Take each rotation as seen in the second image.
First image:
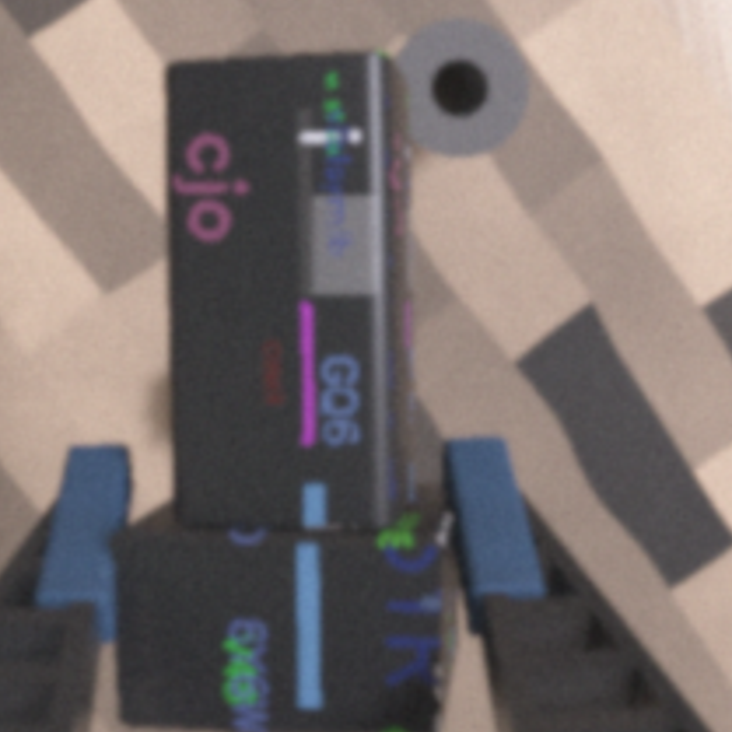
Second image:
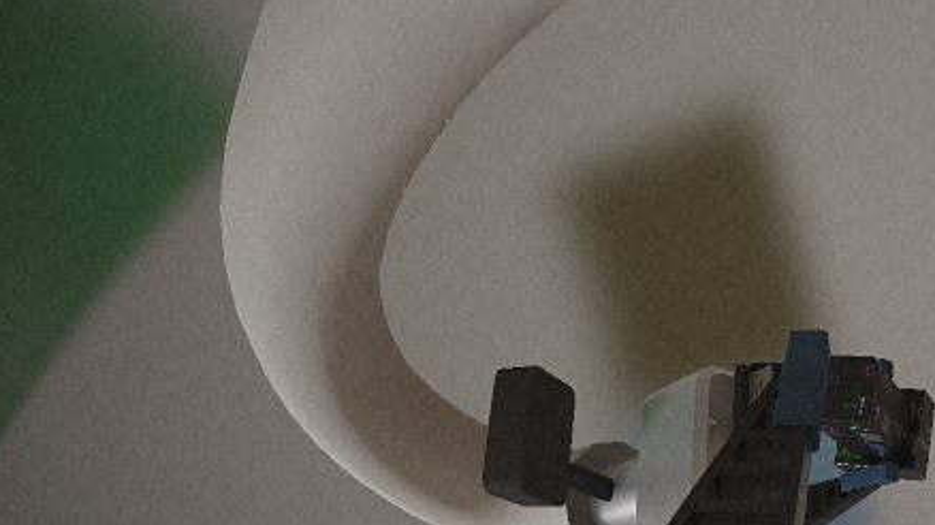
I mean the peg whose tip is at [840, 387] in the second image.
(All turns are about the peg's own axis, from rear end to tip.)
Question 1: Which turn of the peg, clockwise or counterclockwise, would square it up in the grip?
counterclockwise
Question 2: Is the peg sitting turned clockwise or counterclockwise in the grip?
clockwise
